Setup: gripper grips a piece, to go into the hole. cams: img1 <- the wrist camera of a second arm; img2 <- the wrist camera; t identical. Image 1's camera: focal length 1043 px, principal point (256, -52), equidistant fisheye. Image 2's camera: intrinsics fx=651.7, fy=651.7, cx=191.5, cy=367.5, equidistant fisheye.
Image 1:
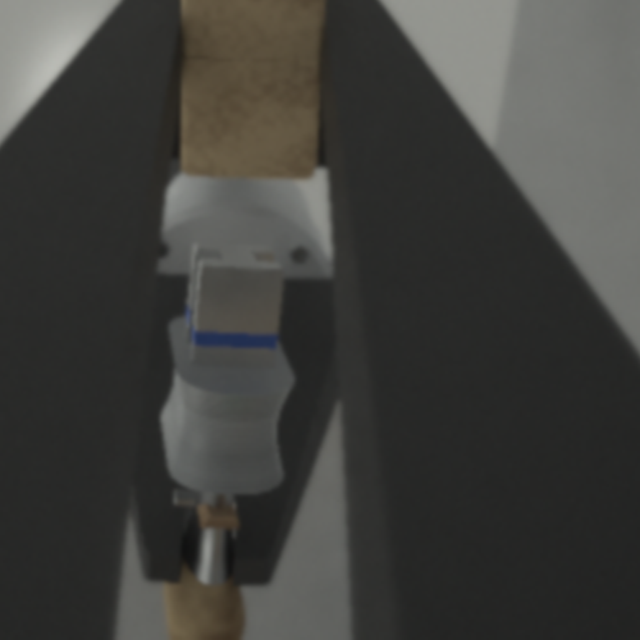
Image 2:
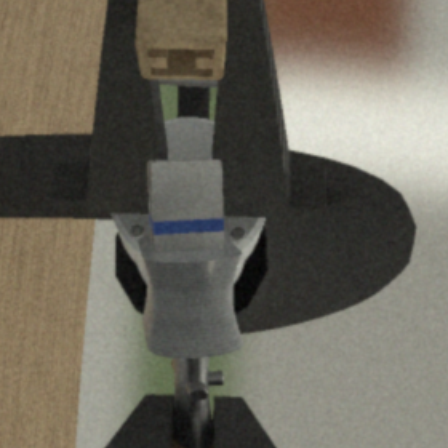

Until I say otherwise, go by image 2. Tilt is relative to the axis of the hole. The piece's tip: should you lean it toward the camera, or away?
away

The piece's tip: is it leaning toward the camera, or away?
toward

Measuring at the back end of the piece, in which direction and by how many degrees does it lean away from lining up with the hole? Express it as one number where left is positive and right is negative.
-4°

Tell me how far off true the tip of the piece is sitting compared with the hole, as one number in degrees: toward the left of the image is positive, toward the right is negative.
4°

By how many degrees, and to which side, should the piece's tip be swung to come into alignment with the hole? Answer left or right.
4 degrees, right

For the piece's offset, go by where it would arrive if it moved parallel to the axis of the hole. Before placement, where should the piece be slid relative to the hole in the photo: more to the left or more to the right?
It should be slid more to the left.

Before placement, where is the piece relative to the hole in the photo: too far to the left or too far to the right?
It's too far to the right.

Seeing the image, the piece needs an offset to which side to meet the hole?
The left

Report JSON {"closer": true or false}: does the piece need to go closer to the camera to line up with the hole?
{"closer": false}
